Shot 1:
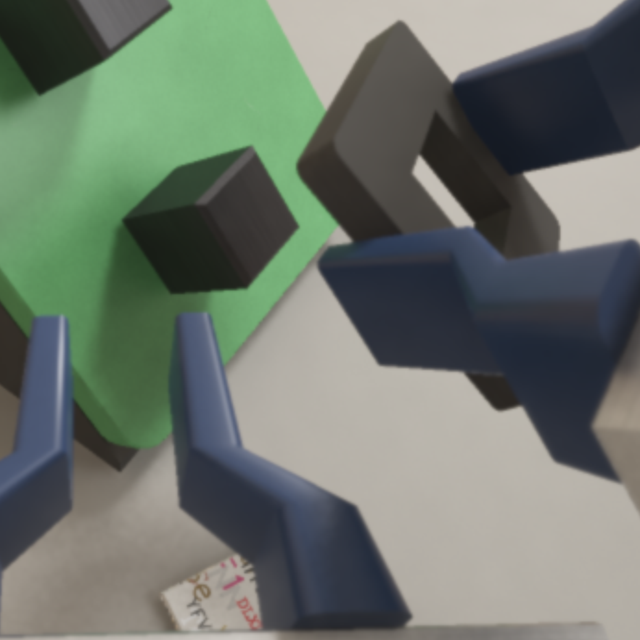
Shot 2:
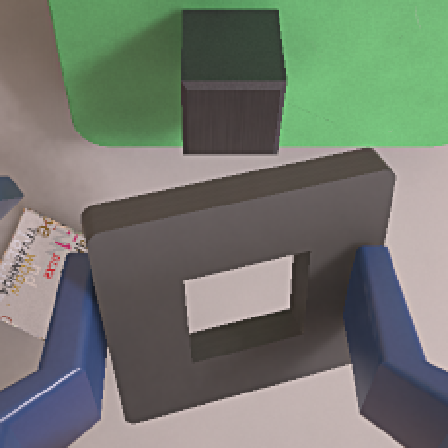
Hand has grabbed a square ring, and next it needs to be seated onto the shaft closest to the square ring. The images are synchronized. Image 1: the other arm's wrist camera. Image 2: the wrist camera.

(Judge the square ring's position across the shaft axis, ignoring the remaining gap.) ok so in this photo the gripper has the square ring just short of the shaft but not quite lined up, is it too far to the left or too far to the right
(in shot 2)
too far to the left
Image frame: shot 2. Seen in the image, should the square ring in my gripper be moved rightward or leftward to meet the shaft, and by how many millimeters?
Rightward, 1 mm
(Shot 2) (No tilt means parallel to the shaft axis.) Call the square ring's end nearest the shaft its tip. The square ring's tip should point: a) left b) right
b
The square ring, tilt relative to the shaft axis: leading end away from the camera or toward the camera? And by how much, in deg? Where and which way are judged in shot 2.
away, 11 deg
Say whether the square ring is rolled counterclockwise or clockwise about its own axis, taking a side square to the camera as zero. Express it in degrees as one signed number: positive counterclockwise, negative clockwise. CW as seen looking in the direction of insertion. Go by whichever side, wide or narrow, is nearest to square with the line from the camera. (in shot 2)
-16
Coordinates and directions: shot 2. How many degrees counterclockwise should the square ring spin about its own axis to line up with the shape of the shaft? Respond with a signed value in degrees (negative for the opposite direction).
-1
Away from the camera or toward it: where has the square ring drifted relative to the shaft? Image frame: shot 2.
Away from it
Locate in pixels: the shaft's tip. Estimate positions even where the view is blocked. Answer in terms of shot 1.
(254, 215)
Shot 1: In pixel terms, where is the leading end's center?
(427, 209)
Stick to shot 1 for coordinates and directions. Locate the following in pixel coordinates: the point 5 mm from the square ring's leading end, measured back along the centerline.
(452, 197)
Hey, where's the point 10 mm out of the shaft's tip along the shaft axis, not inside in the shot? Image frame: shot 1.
(288, 209)
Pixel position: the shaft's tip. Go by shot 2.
(232, 123)
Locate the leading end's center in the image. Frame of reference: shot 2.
(236, 282)
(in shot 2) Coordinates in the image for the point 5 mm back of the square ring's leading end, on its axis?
(244, 300)
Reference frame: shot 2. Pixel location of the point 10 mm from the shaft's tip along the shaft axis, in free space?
(233, 155)
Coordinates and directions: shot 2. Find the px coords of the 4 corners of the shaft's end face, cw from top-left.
(187, 89), (280, 89), (272, 154), (188, 154)
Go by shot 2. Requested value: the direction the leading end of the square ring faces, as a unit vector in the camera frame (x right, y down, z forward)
[-0.28, -0.62, 0.74]
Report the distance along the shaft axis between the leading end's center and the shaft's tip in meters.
0.040 m
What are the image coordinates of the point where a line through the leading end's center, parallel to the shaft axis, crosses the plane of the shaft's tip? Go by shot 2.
(229, 139)
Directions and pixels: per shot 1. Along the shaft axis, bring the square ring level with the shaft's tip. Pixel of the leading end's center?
(264, 234)
